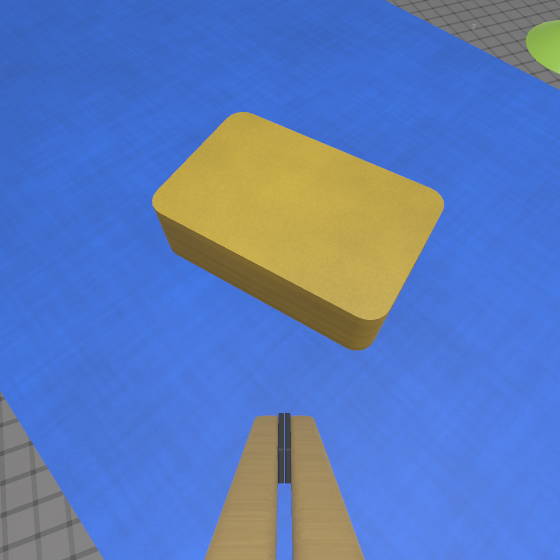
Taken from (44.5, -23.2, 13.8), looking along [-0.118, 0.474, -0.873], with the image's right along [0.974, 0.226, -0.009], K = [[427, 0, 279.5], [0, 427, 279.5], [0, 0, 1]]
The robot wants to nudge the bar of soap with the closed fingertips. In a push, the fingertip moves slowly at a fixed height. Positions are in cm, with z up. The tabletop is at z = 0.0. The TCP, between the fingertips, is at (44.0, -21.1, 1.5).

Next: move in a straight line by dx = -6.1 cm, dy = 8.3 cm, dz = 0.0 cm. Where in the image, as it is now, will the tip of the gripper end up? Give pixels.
(177, 171)

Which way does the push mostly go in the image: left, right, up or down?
up

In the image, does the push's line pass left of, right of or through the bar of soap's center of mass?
Left of it

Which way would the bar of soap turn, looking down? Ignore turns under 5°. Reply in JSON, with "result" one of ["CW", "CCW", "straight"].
{"result": "CW"}
